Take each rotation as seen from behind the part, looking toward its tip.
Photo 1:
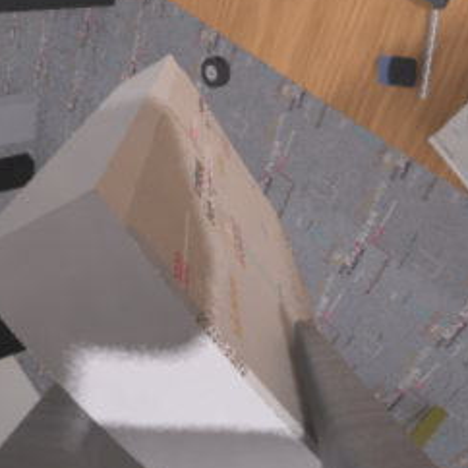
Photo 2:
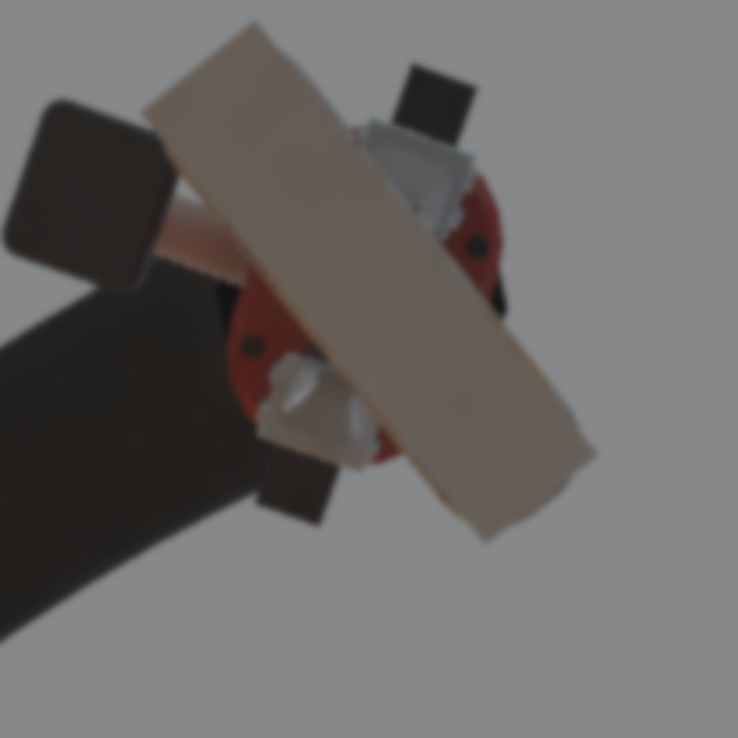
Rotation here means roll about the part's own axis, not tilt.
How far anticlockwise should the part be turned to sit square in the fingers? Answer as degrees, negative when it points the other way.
-31
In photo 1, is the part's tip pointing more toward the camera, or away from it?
away
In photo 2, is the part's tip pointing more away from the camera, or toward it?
toward
